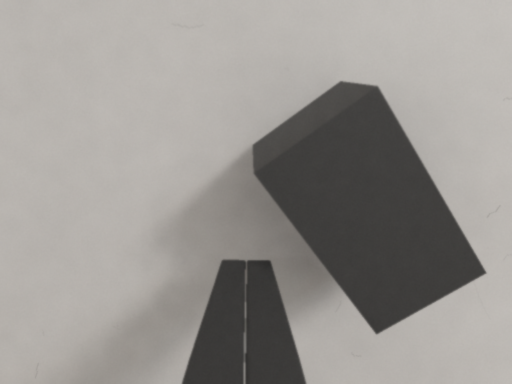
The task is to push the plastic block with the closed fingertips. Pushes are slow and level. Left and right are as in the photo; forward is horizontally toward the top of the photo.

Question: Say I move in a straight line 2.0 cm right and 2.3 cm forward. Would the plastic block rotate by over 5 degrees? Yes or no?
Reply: Yes

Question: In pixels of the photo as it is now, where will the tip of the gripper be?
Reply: [324, 195]
